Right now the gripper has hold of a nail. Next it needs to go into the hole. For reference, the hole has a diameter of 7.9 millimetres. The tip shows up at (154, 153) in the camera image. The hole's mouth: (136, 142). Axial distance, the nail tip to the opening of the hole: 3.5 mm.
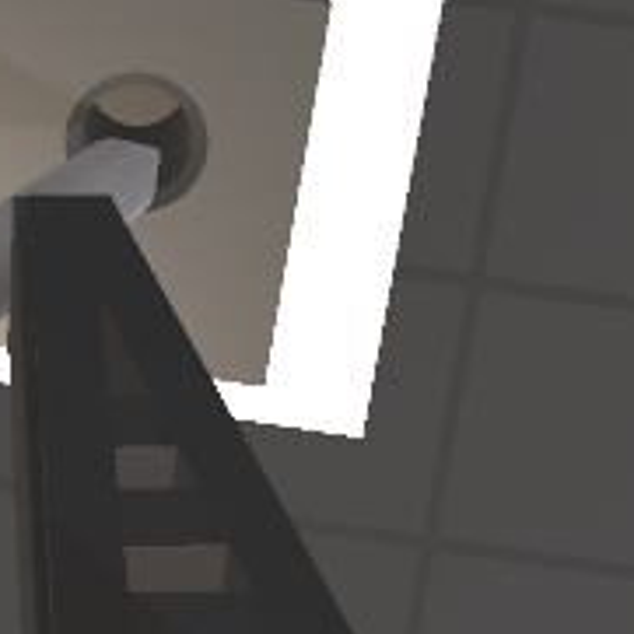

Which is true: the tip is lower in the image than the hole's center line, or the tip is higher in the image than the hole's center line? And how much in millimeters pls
0 mm
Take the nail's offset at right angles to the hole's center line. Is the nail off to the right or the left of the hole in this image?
The right
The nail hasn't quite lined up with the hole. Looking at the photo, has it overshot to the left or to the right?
It has overshot to the right.
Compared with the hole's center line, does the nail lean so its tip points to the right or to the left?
Right
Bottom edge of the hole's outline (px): (136, 197)
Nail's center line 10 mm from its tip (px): (106, 186)
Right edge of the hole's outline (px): (193, 143)
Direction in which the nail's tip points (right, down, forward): [0.34, -0.20, 0.92]
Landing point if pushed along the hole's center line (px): (153, 142)
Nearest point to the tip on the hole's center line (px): (136, 153)
